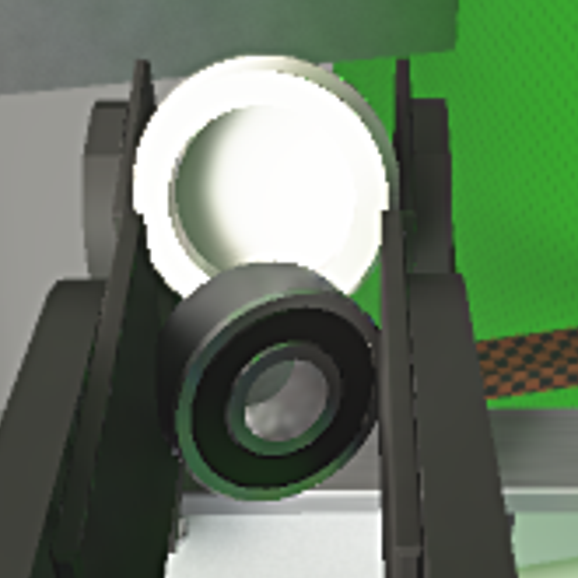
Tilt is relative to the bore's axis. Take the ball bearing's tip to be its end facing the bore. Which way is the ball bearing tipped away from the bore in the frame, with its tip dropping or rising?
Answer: rising
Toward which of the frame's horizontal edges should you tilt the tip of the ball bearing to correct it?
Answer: Toward the bottom edge
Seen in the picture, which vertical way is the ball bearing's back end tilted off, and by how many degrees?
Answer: Down, 13.8°
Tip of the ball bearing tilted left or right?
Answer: Left
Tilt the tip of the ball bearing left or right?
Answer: Right
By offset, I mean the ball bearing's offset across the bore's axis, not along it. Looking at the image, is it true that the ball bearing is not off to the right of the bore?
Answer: No
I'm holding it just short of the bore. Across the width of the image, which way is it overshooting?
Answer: To the right.
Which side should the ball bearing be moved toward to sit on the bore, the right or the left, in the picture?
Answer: left
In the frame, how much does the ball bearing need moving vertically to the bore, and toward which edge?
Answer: 9.5 mm, toward the top edge
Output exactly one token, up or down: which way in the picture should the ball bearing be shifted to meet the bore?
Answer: up
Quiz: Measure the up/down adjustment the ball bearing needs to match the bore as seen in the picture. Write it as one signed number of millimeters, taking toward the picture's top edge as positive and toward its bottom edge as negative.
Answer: +9.5 mm
